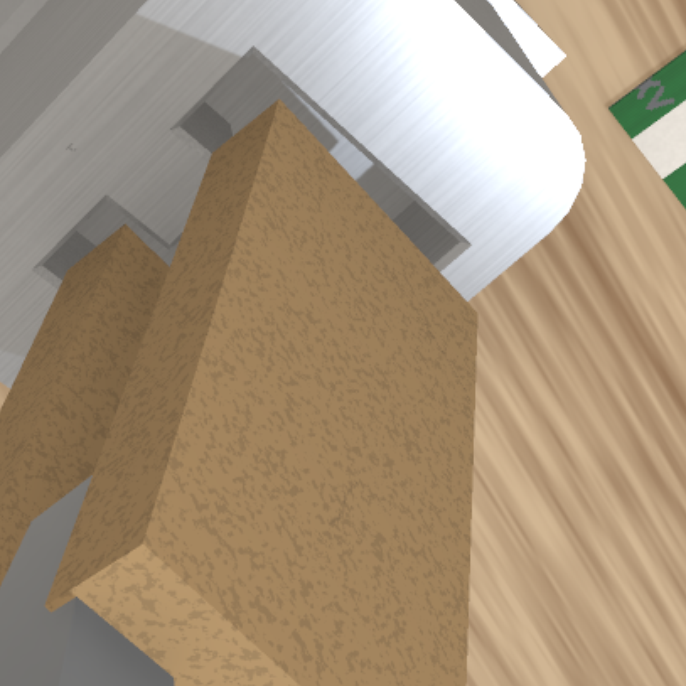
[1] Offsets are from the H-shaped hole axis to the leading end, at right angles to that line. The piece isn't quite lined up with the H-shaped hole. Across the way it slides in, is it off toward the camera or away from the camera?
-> away

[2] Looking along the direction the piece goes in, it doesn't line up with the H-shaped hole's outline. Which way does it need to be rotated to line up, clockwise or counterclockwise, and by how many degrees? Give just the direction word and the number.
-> counterclockwise 2

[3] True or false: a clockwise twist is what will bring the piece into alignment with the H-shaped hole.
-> False

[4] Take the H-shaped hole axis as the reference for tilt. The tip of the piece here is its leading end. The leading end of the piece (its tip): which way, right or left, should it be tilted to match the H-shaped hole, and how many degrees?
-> Left, 14°

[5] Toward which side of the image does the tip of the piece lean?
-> Right

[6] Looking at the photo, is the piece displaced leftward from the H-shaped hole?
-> No

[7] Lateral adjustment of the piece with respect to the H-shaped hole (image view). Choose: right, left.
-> Left

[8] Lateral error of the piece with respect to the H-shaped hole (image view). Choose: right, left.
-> Right
